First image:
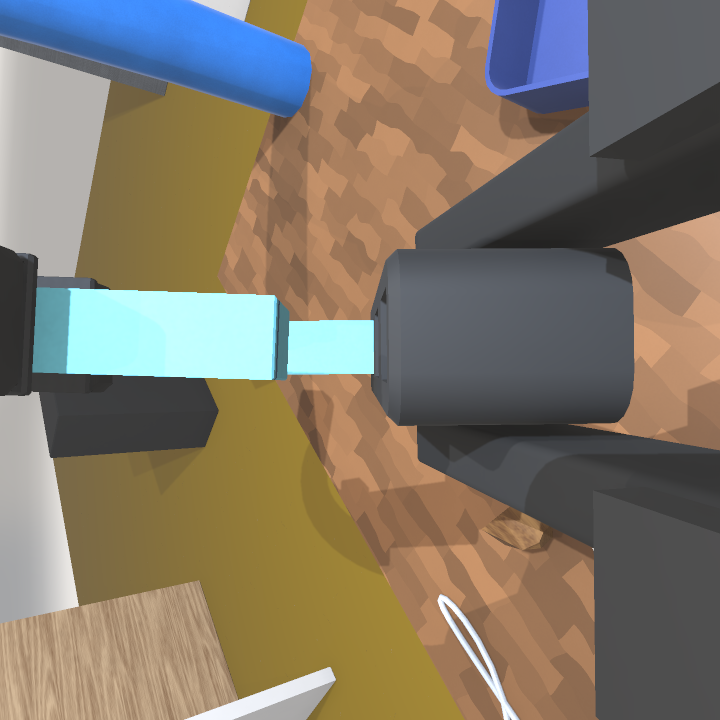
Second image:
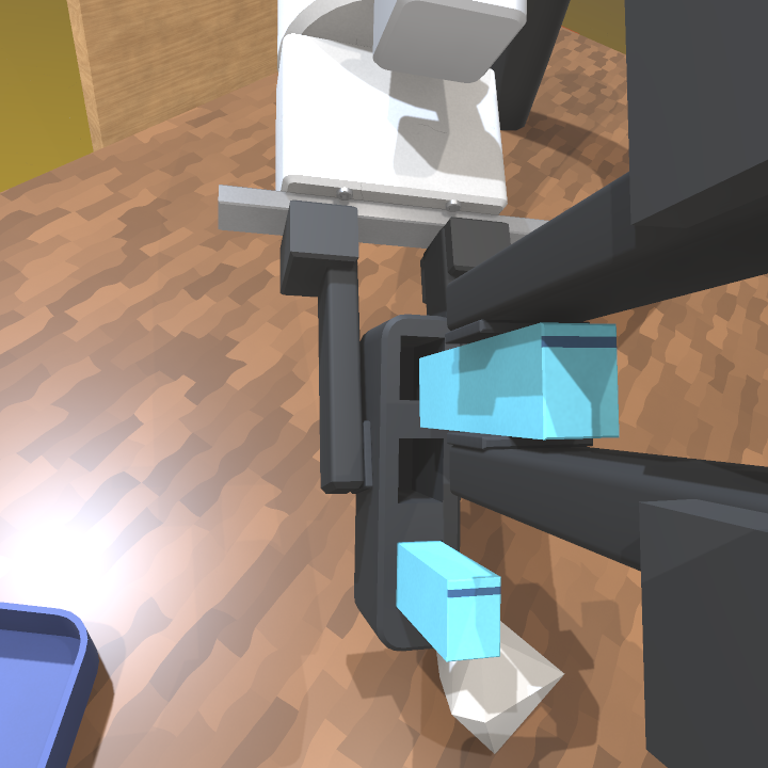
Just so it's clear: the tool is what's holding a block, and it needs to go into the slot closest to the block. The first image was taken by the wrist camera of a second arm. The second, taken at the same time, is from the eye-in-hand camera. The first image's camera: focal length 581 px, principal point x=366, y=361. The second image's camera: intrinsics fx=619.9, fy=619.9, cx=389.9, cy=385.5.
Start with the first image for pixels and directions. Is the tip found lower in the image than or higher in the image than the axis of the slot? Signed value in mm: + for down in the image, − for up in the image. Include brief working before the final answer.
Tip at x=282, y=341, slot at x=383, y=337
Gap along the axis ≈ 14.8 mm
Pushed straight in, it lands at x=381, y=340
Its miss has a component of 3.2 px down in the image
Scale that way ≈ 6.92 px/mm
Offset = 3.2 / 6.92 = 0.5 mm
So: 0.5
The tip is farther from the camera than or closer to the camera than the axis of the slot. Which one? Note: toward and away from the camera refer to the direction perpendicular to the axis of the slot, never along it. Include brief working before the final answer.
The first image: tip at x=282, y=341, slot at x=383, y=337
The second image: tip at x=442, y=392, slot at x=422, y=368
Let g be the gap along the axis, d the offset away from the first image's camera, and s the offset downward in the first image
s ≈ 0.5 mm
In the first image it looks 15.1 mm out along the axis: 1.0 g + 0.05 d = 15.1
In the second image it looks 6.5 mm across the axis (down is positive): 0.97 d + 0.26 s = 6.5
Solving: g = 14.8 mm, d = 6.6 mm
So: farther
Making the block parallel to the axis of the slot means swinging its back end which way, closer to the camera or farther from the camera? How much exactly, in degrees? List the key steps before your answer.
Tip at x=282, y=341
30 mm back along its center line: x=80, y=335
If it were straight, that would be at x=80, y=343
The difference has a component of 0.2 px farther from the camera
At about 3.17 px/mm, that's 0.2 / 3.17 = 0.1 mm
Its back end leans asin(0.1 / 30) = 0° that way
So: 0°
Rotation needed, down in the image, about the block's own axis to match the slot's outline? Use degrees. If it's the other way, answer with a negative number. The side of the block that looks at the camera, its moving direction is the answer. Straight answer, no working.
2
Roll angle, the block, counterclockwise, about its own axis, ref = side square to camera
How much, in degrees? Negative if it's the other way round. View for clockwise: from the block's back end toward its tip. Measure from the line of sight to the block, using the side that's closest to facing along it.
4
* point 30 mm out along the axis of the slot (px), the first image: x=166, y=339
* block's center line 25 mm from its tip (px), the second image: x=482, y=389
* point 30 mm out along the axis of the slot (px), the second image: x=467, y=359
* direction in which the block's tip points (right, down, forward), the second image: [-0.23, 0.04, 0.97]
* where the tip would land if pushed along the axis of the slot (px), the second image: x=422, y=394
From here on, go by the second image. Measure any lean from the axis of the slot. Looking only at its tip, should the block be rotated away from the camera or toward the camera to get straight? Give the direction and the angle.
Toward the camera, 2°
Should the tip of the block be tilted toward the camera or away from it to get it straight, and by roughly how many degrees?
Toward the camera, 2°
